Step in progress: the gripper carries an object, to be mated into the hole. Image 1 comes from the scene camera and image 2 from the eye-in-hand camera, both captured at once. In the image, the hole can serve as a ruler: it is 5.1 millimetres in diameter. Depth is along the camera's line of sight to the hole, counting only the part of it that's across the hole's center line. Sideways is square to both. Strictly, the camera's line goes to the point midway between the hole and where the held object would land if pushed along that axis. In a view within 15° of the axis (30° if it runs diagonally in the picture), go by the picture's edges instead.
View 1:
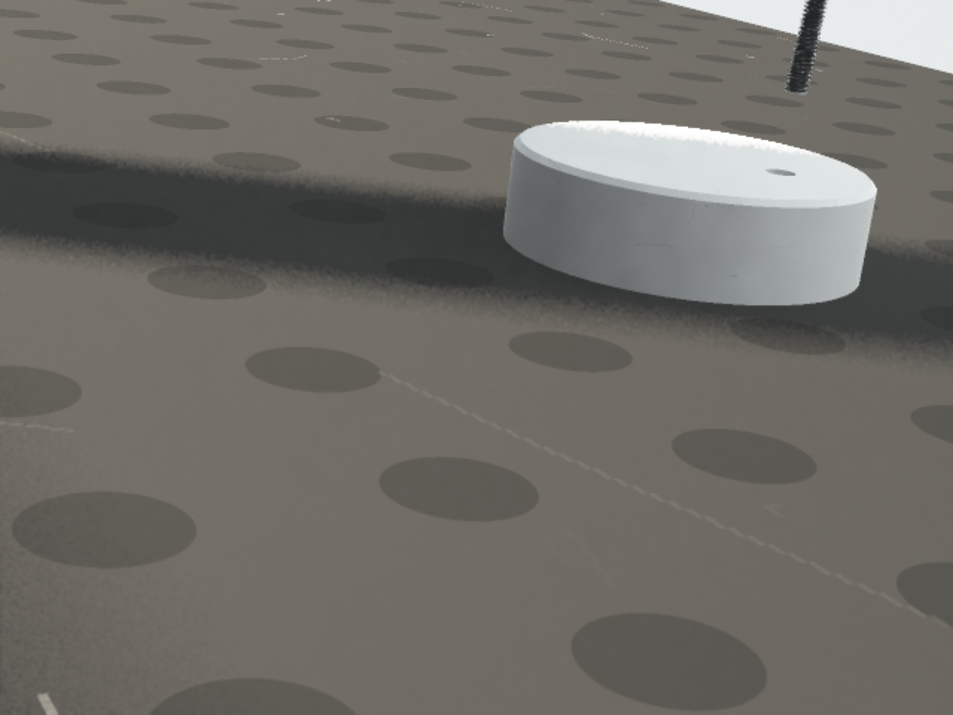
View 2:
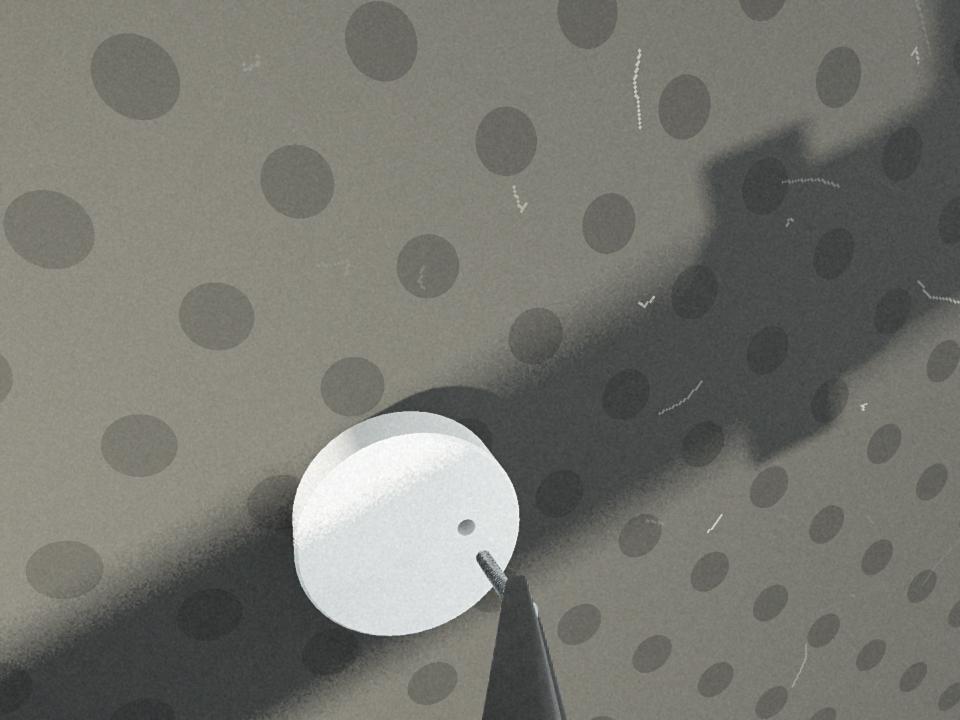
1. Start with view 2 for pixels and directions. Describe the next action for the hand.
Swing the object's tail end 3 degrees left, pivoting on its leading end. Then slide it straight in.
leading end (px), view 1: (795, 92)
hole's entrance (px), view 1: (780, 172)
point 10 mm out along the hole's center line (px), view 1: (790, 112)
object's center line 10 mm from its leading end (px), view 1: (809, 30)
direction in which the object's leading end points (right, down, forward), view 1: [-0.17, 0.94, 0.30]
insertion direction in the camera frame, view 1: [-0.11, 0.94, 0.31]
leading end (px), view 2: (482, 556)
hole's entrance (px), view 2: (466, 527)
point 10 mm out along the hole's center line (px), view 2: (477, 548)
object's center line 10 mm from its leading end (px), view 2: (497, 578)
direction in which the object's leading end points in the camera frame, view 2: [-0.35, -0.24, 0.90]
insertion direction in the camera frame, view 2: [-0.30, -0.28, 0.91]
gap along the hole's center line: 13 mm
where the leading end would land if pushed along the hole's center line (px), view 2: (467, 528)
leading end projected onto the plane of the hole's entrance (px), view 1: (781, 172)

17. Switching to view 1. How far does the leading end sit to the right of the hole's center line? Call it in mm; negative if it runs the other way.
0
